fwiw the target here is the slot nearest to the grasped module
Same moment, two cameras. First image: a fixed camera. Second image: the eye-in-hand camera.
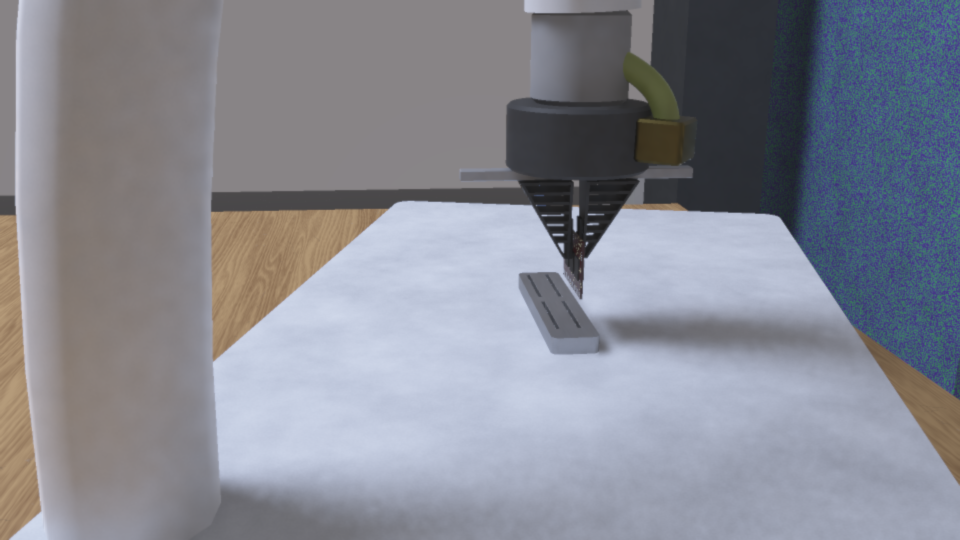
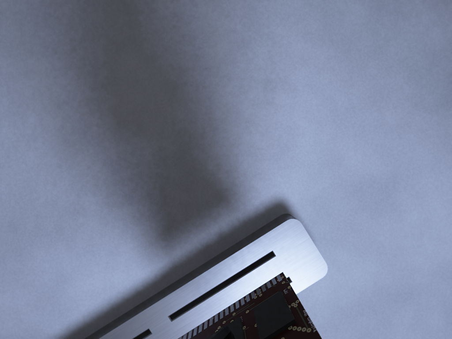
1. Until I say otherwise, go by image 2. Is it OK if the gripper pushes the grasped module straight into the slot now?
Yes. It's lined up and straight, so slide it straight in.
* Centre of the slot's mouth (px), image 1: (571, 313)
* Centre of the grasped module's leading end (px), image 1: (572, 286)
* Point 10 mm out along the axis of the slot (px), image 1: (571, 297)
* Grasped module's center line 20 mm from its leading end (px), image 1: (573, 253)
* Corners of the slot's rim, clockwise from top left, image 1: (561, 301), (565, 301), (581, 327), (578, 327)
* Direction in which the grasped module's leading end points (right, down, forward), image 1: [-0.01, 0.96, 0.29]
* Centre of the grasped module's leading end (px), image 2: (221, 313)
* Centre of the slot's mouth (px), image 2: (221, 286)
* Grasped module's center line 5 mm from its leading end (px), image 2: (221, 323)
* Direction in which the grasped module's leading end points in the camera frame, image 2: [-0.03, -0.03, 1.00]
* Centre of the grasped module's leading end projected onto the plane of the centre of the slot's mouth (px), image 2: (221, 286)
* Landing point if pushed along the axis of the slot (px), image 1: (571, 313)
